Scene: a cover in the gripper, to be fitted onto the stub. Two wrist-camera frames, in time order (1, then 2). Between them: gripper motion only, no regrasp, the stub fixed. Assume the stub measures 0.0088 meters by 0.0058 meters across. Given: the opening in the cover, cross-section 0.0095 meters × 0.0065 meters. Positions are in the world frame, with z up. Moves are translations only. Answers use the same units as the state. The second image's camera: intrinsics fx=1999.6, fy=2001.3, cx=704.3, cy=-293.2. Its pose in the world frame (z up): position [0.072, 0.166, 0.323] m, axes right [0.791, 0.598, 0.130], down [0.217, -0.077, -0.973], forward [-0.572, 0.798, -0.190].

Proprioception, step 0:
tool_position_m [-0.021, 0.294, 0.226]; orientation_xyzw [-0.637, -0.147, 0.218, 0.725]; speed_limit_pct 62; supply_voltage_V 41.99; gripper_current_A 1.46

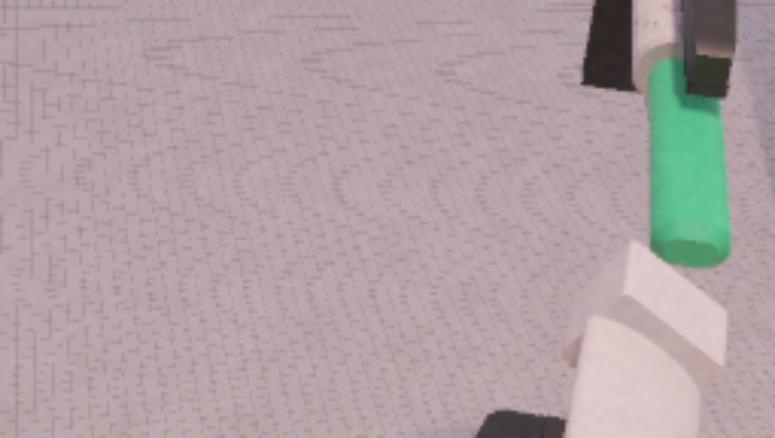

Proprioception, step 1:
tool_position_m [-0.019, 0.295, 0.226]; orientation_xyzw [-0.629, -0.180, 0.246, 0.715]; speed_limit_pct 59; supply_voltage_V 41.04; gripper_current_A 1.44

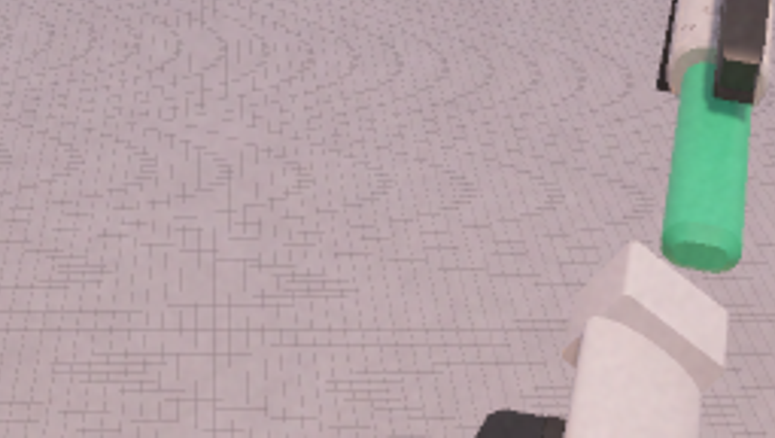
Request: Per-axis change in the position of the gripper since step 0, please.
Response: [0.002, 0.001, 0.000]
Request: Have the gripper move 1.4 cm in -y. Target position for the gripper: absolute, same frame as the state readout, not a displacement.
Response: [-0.019, 0.281, 0.226]
